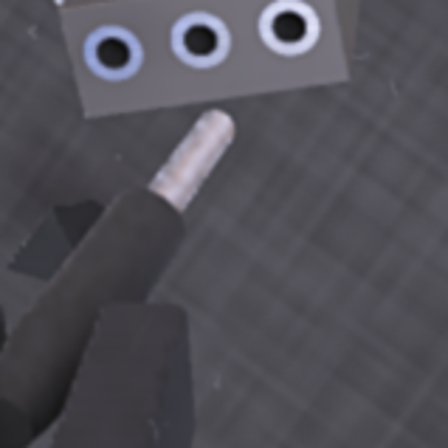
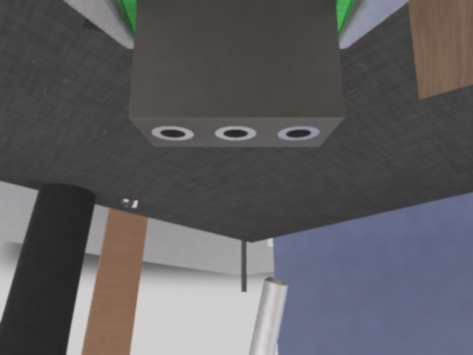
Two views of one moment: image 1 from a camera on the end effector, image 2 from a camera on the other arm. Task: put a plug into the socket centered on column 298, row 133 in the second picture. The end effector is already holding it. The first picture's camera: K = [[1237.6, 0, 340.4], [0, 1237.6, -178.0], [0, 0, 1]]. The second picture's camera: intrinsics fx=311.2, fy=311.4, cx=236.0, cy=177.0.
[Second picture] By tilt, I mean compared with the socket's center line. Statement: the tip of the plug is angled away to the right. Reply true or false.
true
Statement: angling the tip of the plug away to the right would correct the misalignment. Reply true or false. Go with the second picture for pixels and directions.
false
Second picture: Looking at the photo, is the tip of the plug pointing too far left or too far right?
It's pointing too far right.
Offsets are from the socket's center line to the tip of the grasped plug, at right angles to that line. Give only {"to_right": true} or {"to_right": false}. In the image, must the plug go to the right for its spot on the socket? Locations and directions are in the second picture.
{"to_right": true}
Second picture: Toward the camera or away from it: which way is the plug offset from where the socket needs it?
Toward
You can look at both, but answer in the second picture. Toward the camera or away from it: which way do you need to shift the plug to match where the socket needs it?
Away
